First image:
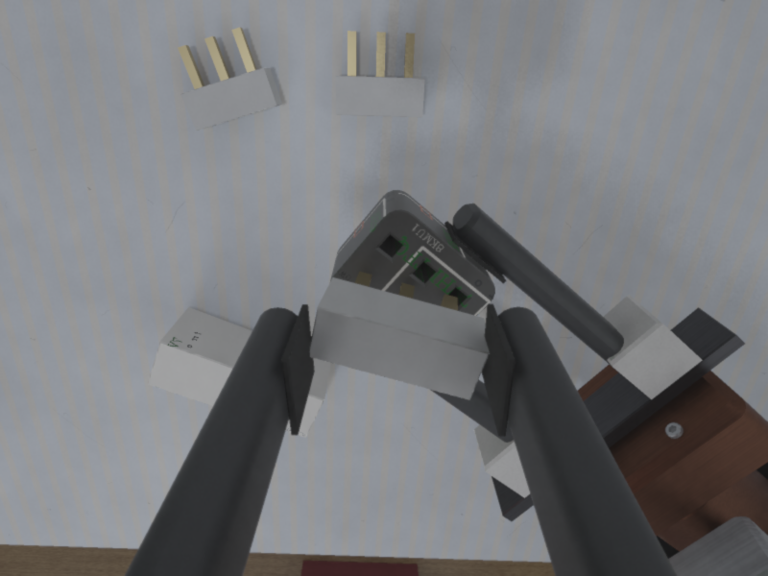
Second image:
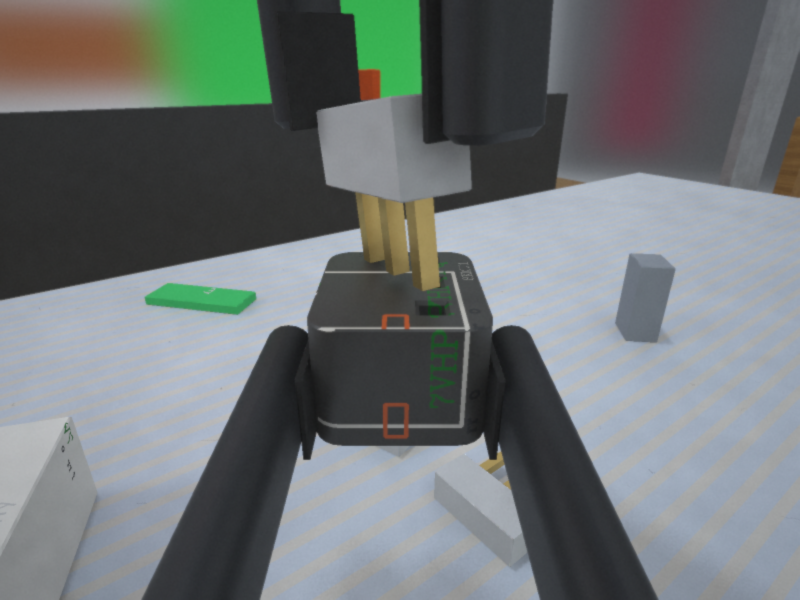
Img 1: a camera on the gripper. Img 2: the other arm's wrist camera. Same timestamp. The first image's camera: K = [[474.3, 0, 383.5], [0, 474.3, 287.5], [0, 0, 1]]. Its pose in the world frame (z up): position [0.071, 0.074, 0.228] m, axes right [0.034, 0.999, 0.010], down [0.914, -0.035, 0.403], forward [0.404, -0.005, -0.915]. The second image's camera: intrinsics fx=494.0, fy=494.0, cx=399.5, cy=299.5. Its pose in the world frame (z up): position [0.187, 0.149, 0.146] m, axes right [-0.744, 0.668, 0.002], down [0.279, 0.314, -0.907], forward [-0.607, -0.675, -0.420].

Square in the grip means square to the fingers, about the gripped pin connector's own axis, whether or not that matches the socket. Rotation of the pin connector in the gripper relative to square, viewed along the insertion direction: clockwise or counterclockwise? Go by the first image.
Clockwise
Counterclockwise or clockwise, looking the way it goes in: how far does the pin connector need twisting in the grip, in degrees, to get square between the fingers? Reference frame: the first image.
counterclockwise, 14 degrees
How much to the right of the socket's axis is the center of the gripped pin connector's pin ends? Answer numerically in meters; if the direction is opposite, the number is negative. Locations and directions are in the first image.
-0.006
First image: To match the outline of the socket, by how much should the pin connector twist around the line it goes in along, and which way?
Clockwise, 26°.
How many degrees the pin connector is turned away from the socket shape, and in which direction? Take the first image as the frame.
26° counterclockwise
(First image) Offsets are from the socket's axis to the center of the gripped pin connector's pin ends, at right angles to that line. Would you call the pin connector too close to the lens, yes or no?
No
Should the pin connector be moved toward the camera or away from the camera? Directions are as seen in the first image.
toward the camera
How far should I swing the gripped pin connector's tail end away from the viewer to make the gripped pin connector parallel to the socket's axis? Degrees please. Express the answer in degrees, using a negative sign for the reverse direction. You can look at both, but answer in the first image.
0
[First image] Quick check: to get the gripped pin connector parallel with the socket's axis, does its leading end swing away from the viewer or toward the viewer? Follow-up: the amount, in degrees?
0°
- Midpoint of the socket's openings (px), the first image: [424, 273]
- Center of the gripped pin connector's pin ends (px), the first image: [406, 290]
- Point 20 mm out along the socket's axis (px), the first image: [431, 305]
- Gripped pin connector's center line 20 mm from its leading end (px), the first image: [400, 326]
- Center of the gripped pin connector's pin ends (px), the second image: [397, 271]
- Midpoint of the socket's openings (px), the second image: [428, 282]
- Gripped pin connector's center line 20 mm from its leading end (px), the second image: [387, 170]
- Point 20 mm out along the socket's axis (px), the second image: [431, 182]
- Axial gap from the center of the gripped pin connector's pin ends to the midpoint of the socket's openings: 0.002 m
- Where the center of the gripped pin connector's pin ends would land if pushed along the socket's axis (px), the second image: [397, 279]
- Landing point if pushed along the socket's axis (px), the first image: [406, 287]
